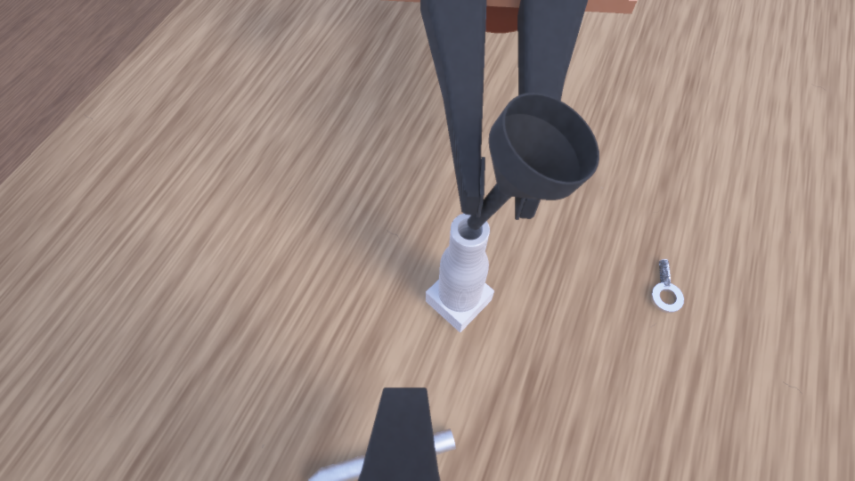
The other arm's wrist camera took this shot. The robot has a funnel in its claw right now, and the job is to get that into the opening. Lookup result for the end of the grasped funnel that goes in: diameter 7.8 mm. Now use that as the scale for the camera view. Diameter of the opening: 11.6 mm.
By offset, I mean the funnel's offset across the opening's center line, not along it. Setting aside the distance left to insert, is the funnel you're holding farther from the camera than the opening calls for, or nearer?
Nearer
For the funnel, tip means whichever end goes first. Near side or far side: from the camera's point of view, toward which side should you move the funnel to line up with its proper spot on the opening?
Far side
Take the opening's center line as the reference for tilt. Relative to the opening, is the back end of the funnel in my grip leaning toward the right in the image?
Yes
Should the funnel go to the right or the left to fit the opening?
It should go to the left.
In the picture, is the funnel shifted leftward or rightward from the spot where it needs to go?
It's shifted rightward.
